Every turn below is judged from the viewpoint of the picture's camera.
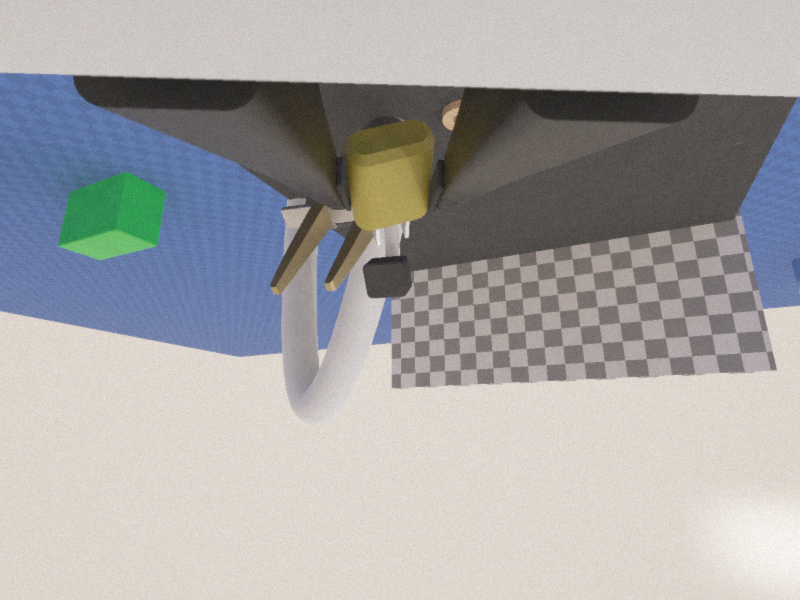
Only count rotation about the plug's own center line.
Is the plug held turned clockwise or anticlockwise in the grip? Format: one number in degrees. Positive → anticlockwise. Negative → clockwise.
18

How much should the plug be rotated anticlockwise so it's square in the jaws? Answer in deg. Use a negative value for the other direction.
-18

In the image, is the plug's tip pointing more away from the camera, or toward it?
away
